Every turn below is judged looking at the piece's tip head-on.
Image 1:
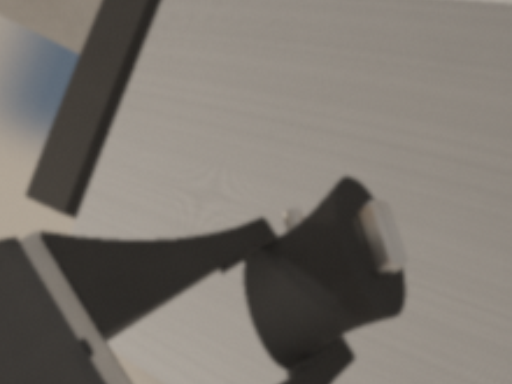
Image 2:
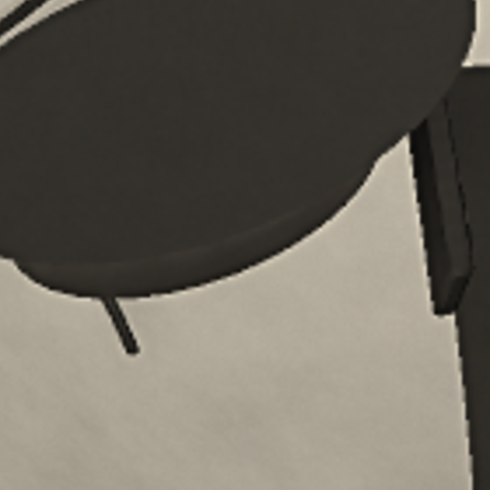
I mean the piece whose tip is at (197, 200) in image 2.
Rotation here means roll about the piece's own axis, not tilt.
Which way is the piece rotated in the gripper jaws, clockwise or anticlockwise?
clockwise
